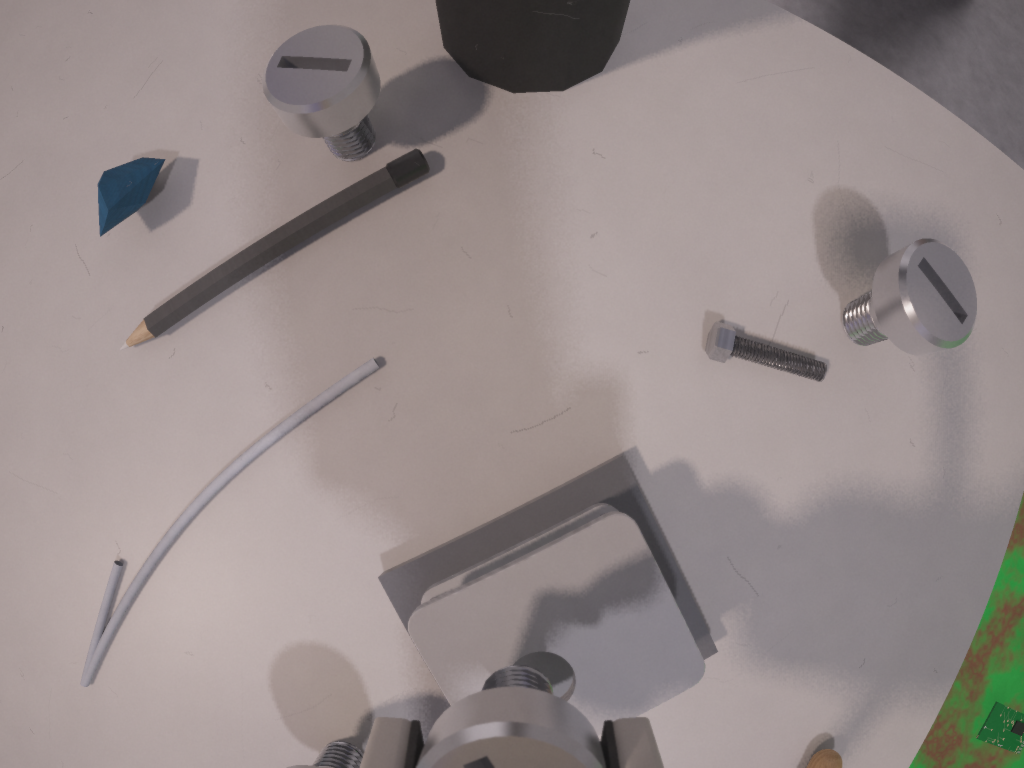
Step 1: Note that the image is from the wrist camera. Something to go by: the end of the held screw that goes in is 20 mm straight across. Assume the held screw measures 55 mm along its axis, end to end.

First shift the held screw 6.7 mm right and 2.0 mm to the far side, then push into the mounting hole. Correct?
No. Tilt the held screw's tail end 2° right, pivoting on its tip. Then make that move, and slide it straight in.
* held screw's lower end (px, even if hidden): (517, 695)
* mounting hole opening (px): (541, 682)
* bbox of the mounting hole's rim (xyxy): [506, 651, 575, 712]
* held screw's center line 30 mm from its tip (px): (514, 748)
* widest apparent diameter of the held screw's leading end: 67 px
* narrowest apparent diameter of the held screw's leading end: 58 px
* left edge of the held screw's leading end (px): (484, 696)
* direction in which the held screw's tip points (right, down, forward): [0.04, 0.10, 0.99]
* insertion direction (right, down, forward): [0.00, 0.11, 0.99]
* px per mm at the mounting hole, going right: 3.4
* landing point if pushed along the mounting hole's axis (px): (517, 678)
